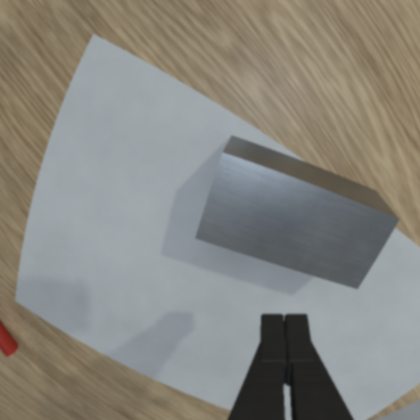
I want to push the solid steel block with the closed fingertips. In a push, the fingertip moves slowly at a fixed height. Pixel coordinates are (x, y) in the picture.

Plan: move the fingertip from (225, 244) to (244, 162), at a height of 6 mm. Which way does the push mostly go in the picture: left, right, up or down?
up

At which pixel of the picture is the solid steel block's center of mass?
(295, 211)

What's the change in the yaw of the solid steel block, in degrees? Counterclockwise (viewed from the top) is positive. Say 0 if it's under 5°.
-44
